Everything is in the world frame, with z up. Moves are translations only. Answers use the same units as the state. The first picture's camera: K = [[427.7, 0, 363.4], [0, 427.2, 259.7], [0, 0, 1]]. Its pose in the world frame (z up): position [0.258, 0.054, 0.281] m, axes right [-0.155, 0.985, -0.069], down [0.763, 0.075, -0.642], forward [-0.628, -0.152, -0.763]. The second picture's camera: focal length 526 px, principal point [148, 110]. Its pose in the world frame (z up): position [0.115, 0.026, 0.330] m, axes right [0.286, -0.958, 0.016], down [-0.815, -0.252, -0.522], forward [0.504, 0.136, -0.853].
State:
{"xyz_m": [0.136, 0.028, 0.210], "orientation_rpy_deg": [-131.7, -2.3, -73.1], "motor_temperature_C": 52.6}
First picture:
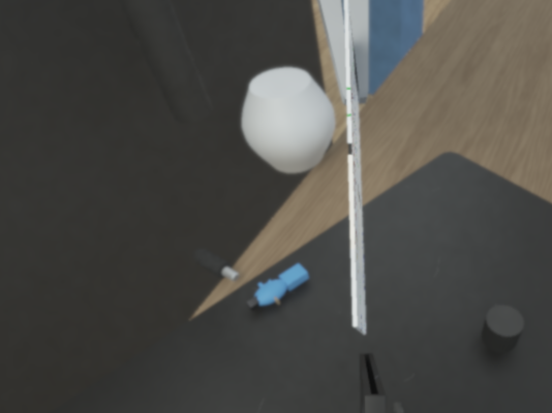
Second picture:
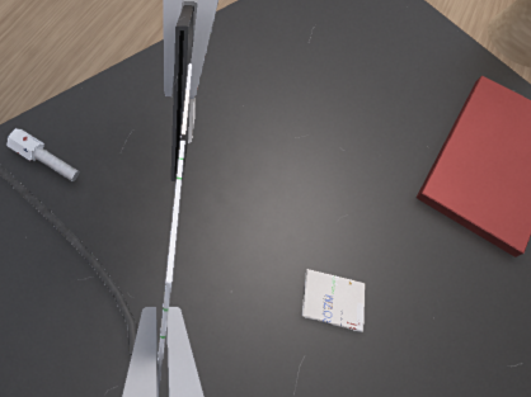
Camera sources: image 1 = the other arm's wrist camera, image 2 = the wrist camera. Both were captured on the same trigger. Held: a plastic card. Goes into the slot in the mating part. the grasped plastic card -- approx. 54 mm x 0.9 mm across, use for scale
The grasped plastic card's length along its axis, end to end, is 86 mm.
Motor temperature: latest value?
52.6 C
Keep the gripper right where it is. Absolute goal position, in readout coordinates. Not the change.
[0.136, 0.028, 0.210]
